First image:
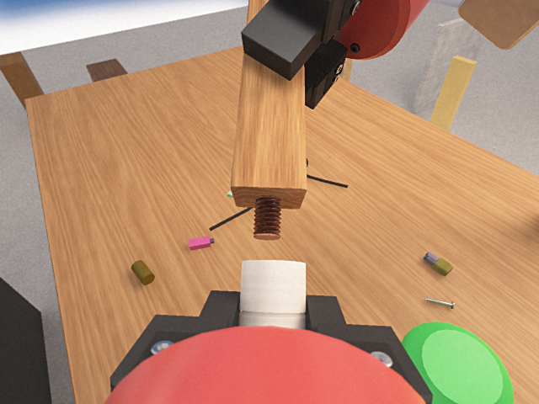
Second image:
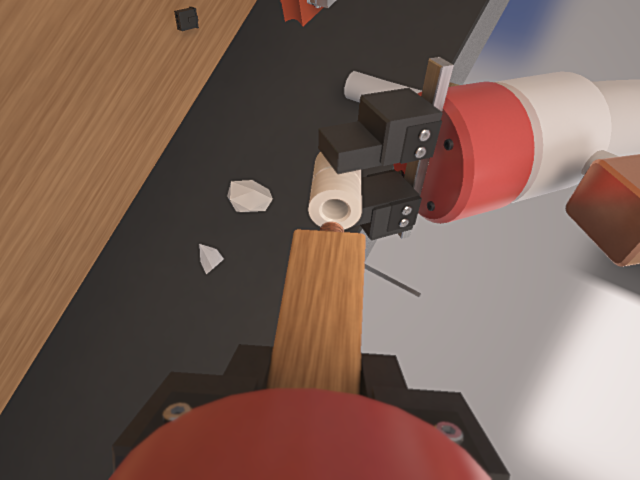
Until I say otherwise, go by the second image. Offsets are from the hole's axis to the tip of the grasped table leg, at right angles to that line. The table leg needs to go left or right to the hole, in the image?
Right
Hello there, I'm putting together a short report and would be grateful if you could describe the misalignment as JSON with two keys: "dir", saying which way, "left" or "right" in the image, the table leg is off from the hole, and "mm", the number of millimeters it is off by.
{"dir": "left", "mm": 1}
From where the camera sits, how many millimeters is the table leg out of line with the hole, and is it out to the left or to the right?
1 mm, to the left
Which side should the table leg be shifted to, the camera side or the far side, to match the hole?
The camera side, 3 mm.
